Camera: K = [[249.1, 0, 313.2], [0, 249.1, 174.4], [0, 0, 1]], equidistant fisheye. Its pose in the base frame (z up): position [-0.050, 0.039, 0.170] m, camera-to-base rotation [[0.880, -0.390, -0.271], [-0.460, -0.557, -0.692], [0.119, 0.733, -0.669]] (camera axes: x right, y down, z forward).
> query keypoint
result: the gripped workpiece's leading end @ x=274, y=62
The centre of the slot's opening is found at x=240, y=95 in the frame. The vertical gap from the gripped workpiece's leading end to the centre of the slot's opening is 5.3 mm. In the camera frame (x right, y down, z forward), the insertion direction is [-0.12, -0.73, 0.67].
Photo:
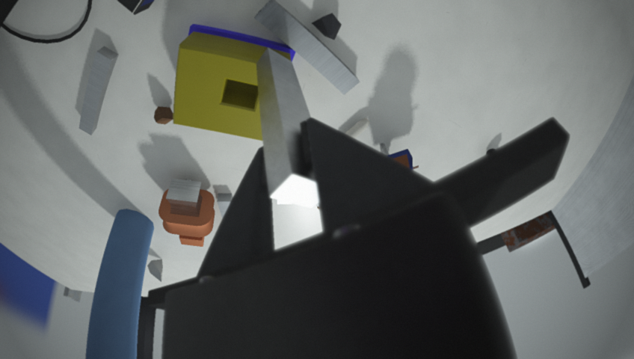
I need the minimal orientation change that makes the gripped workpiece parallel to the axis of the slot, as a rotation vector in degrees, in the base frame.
[-6, -3, 0]
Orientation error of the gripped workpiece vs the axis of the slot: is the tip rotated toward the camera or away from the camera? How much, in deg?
toward, 2°
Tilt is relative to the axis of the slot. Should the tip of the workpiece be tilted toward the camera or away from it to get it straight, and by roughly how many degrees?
Away from the camera, 2°
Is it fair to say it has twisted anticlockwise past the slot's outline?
No
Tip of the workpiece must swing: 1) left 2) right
2
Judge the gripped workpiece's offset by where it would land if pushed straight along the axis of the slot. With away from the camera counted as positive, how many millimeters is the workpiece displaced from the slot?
-26 mm
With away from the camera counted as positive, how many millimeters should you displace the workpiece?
26 mm
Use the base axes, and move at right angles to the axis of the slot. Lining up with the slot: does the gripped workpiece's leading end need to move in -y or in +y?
-y
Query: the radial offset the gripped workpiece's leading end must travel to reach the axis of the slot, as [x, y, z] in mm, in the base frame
[-29.5, -8.3, 0.0]
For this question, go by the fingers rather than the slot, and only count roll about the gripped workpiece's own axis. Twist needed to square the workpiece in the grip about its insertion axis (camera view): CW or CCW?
CW
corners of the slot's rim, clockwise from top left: x=225, y=79, x=260, y=87, x=253, y=110, x=220, y=103
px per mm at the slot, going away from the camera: 1.4
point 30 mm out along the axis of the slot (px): x=233, y=124
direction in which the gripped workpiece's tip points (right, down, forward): [-0.21, -0.77, 0.61]
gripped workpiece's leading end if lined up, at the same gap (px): x=239, y=99
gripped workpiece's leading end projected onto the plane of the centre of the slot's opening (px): x=274, y=58
